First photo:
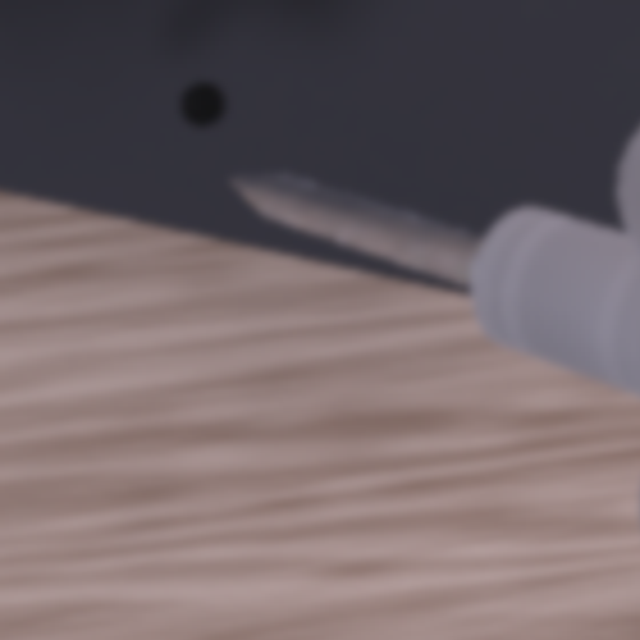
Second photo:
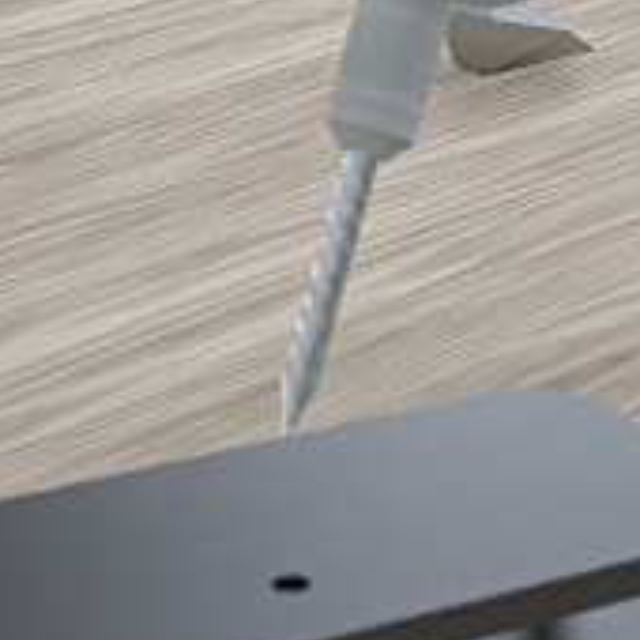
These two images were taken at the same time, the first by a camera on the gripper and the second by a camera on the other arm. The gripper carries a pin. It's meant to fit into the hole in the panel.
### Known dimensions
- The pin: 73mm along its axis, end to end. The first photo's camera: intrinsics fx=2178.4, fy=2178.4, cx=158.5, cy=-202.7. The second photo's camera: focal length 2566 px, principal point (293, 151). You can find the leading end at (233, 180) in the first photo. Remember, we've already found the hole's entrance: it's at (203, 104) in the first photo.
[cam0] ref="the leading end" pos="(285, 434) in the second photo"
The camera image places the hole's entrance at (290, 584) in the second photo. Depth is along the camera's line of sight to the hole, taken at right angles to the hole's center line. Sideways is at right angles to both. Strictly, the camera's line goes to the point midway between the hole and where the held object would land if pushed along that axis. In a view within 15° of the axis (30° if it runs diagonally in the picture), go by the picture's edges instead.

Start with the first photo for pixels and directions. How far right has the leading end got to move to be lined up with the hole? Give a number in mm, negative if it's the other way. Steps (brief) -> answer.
Leading end at (233, 180), hole at (203, 104)
Gap along the axis ≈ 13.8 mm
Pushed straight in, it lands at (197, 109)
Its miss has a component of 7.2 px left
Scale that way ≈ 13.88 px/mm
Offset = 7.2 / 13.88 = 0.5 mm
Answer: +0.5
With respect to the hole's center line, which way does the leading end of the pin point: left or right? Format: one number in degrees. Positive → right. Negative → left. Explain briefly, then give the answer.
Leading end at (233, 180)
30 mm back along its center line: (577, 295)
If it were straight, that would be at (338, 393)
The difference has a component of 262.0 px right
At about 18.54 px/mm, that's 262.0 / 18.54 = 14.1 mm
Its rear end leans asin(14.1 / 30) = 28° that way, so its leading end points left
Answer: -28
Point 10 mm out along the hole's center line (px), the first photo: (228, 154)
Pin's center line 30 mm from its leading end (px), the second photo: (382, 83)
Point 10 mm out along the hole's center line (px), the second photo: (287, 474)
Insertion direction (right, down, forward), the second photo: [0.03, 0.95, 0.30]
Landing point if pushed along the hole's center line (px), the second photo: (290, 587)
